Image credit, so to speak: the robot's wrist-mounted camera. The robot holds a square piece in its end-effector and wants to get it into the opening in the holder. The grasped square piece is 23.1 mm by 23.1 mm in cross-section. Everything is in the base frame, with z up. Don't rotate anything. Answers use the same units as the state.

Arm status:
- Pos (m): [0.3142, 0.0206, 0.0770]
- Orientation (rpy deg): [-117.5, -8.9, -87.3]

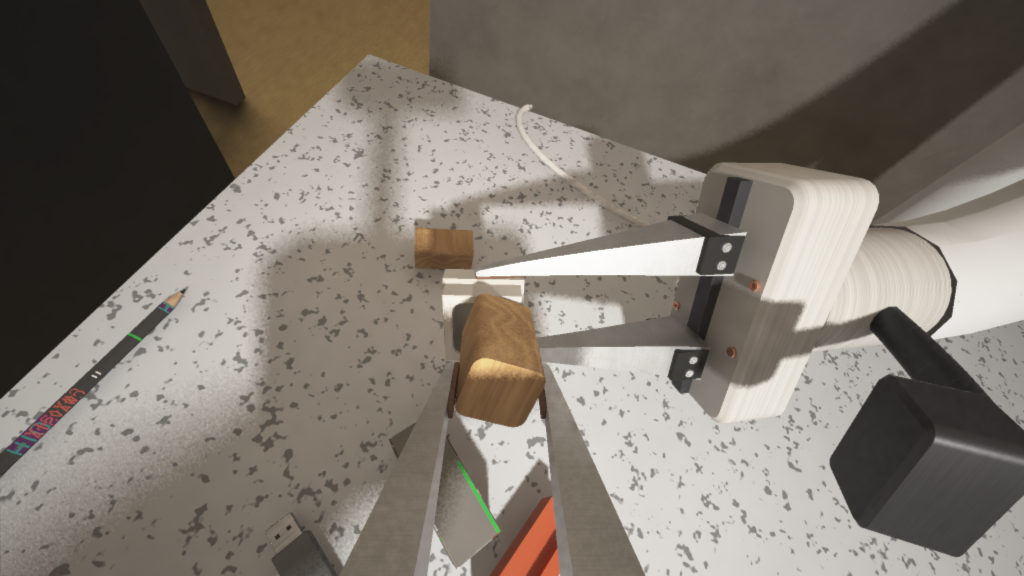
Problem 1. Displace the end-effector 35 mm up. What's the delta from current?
[0.0000, 0.0000, 0.0350]
